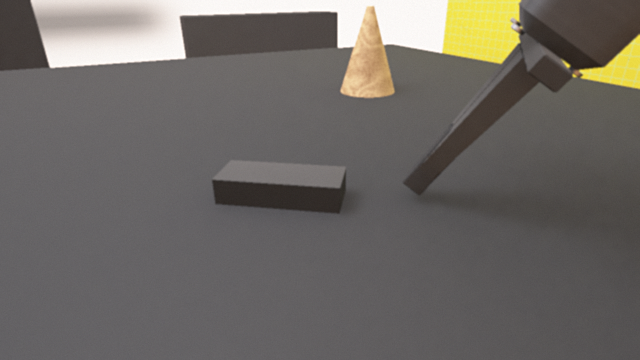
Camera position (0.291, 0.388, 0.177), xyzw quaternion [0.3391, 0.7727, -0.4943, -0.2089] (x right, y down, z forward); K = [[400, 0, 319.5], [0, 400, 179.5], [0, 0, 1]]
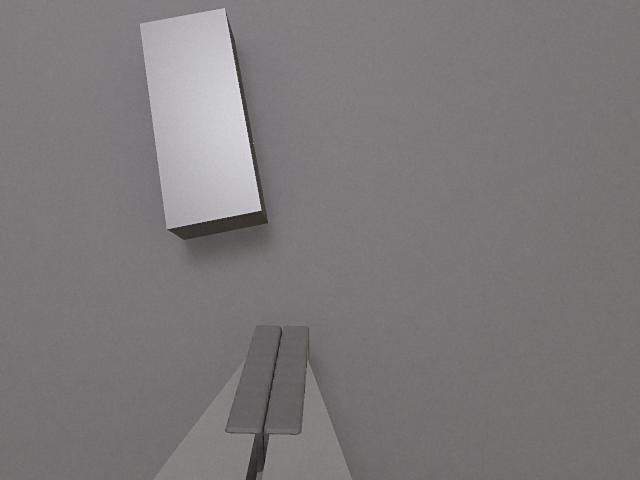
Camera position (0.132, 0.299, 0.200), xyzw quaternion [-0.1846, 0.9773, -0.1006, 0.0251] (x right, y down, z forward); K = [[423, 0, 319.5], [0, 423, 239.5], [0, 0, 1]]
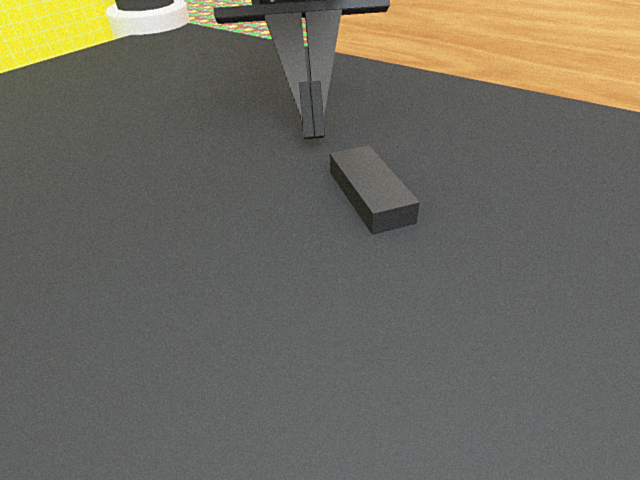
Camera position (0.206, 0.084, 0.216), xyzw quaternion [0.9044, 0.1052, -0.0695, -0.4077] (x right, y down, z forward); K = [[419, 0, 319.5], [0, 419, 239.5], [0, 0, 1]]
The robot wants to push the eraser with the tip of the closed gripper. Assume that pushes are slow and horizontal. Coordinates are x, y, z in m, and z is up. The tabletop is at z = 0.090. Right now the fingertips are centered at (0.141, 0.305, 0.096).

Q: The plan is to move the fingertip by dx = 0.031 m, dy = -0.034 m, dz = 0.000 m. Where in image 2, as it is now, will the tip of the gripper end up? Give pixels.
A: (223, 170)

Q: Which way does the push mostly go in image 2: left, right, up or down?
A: up

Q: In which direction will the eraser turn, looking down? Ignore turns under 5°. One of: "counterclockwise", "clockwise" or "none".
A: none
